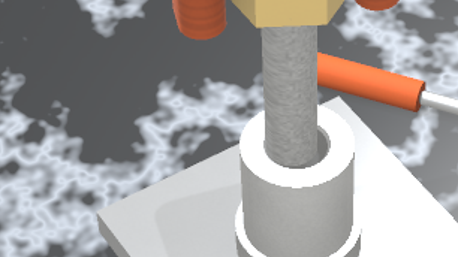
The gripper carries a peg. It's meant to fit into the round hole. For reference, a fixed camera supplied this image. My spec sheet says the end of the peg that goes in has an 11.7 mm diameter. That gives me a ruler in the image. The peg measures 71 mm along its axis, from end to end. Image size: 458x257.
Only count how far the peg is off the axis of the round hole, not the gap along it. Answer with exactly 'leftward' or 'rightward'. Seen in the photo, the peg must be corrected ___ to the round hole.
rightward
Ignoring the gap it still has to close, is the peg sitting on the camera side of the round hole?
Yes
